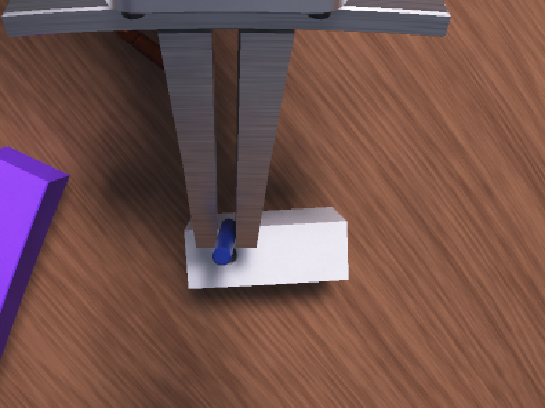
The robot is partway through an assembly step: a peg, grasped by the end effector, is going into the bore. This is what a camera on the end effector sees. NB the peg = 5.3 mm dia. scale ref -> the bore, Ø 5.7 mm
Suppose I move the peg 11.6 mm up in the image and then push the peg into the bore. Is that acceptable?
No. That move goes the wrong way. Tilt the peg's back end 2° right and 6° up in the image, pivoting on its tip. Shift the peg 11.6 mm down in the image. Then guide it straight in.
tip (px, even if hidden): [228, 226]
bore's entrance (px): [228, 255]
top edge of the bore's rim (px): [228, 246]
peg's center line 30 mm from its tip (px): [222, 254]
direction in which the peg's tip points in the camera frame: [0.07, -0.27, 0.96]
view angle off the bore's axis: 13°

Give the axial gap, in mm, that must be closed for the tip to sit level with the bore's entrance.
Hard to tell from nearly end-on: about 0 to 20 mm. A side view would settle it.
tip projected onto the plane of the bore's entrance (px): [229, 221]
